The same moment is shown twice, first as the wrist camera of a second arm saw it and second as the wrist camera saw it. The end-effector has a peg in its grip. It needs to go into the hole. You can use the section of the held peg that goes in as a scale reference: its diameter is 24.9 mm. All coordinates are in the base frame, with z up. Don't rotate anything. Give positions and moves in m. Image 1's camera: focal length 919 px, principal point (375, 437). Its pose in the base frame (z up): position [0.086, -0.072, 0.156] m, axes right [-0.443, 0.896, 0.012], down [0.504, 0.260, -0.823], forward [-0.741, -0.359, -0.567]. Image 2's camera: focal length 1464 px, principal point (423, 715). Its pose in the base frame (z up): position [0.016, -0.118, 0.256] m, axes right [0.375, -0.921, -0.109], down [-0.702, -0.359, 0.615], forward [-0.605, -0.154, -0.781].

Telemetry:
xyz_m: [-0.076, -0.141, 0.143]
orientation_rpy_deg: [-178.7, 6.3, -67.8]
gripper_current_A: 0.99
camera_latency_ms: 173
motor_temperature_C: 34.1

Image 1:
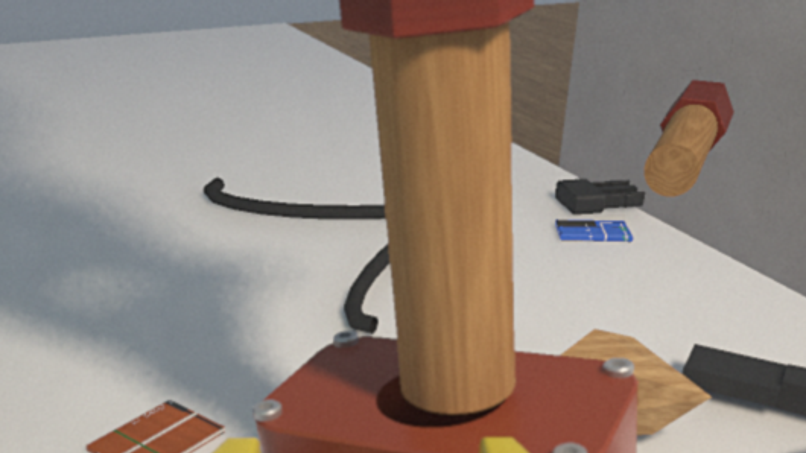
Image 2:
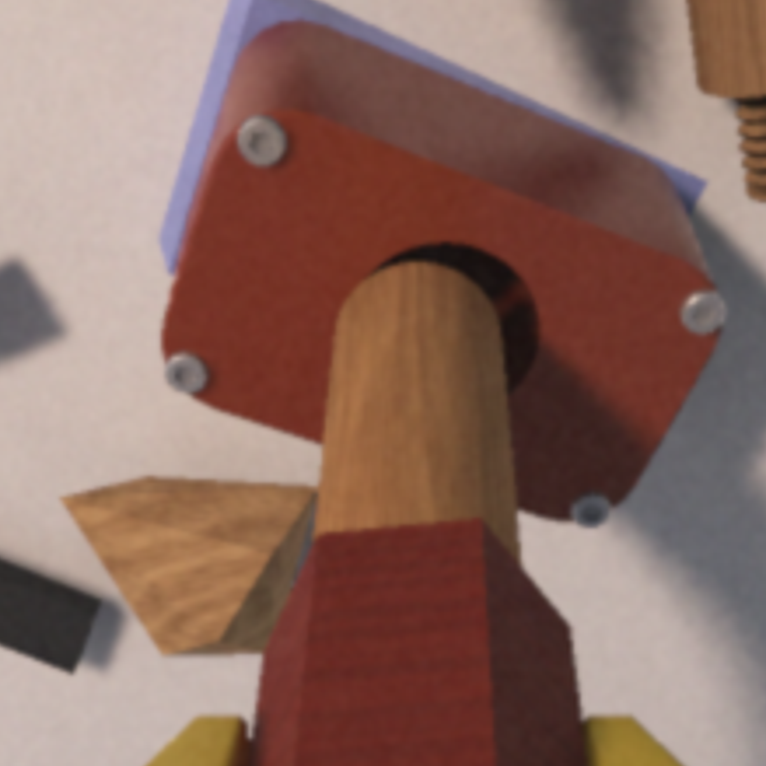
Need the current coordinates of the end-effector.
[-0.076, -0.141, 0.143]

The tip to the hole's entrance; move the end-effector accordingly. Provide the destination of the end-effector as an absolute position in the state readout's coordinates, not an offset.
[-0.075, -0.144, 0.140]
